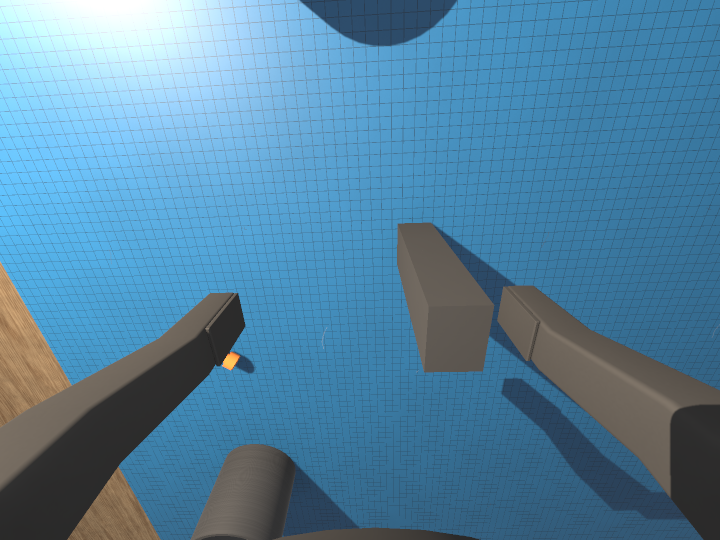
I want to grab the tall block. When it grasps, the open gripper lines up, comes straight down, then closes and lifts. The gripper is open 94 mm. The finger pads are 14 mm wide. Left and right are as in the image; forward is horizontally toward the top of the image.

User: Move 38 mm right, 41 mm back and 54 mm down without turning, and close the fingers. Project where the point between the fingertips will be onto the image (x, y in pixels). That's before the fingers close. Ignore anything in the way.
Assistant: (433, 319)

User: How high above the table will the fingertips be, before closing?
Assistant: 87 mm

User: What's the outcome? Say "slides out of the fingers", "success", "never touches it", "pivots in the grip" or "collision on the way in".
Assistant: success

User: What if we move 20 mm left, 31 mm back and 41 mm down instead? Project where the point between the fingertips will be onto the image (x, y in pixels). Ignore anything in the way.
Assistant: (329, 317)

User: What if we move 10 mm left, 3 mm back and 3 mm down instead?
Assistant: (341, 309)

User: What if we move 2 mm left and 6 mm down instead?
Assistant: (363, 298)

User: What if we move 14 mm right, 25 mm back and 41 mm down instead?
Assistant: (395, 307)

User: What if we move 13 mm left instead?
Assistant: (333, 306)

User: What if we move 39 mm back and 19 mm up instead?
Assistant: (368, 428)

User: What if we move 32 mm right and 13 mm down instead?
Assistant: (448, 290)

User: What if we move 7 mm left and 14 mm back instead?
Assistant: (350, 338)
